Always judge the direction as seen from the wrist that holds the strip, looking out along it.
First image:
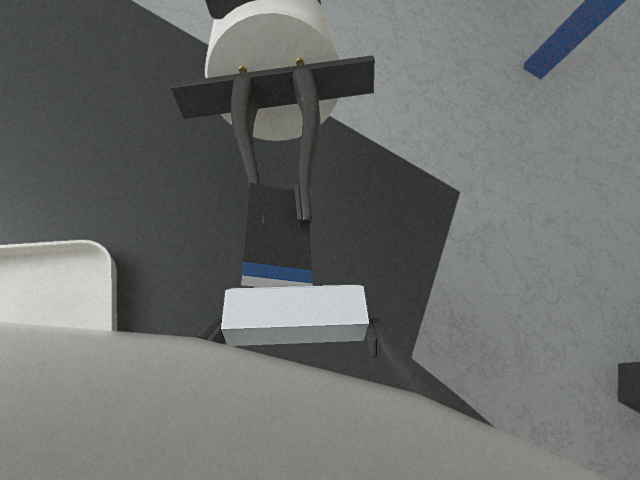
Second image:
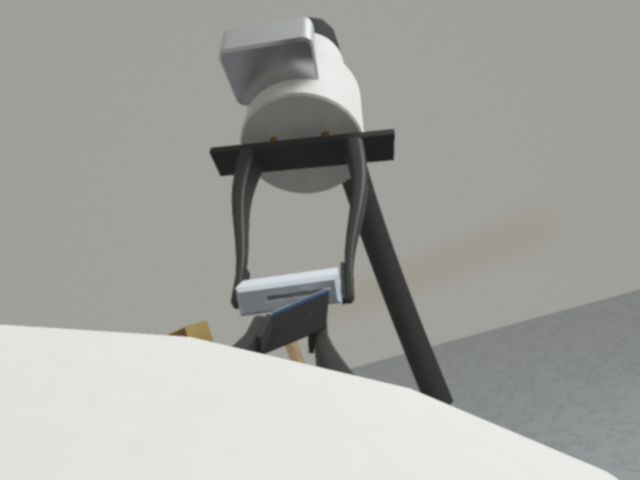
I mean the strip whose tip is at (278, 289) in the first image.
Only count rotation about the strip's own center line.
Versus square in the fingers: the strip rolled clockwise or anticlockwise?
Anticlockwise

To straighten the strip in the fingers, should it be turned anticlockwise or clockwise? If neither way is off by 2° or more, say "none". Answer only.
Clockwise
